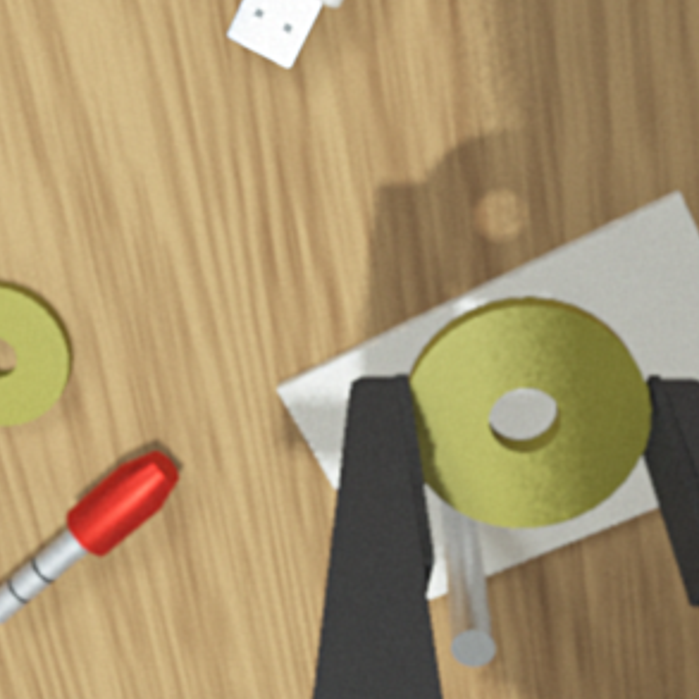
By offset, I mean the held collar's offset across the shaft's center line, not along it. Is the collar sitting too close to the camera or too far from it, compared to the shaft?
Too close

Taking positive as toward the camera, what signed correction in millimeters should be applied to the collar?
-38.7 mm

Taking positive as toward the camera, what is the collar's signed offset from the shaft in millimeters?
+38.7 mm

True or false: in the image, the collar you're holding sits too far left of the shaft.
False

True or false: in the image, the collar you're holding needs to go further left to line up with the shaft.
True
